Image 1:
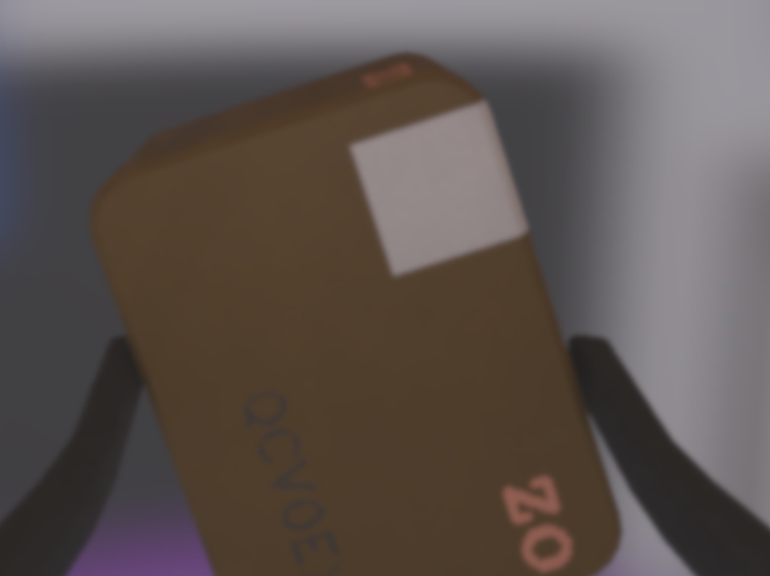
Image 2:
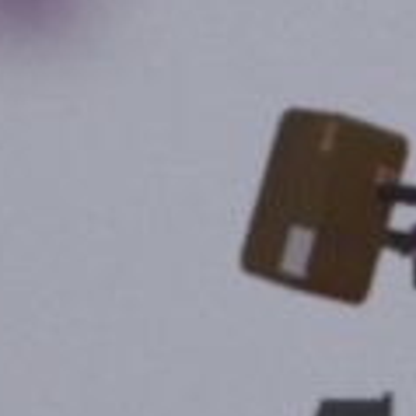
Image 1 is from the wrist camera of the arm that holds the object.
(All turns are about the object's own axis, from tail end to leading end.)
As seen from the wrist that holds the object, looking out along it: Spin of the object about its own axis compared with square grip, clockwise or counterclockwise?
counterclockwise
